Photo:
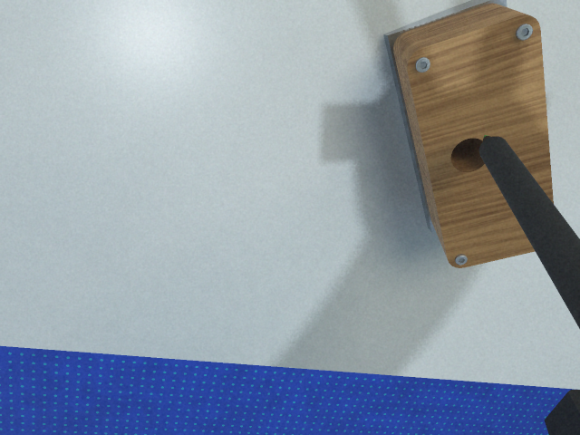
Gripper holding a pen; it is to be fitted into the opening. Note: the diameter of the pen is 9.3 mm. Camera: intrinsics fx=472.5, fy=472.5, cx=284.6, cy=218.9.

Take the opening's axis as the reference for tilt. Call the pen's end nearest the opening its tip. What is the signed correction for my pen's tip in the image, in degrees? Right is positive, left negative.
-5°

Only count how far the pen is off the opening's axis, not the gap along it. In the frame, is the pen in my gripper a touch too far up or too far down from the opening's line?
up

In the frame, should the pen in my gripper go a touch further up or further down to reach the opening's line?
down

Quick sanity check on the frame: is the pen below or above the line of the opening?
Above

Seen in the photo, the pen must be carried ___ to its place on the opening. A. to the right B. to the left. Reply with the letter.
B

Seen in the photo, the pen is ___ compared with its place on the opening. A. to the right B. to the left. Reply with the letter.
A
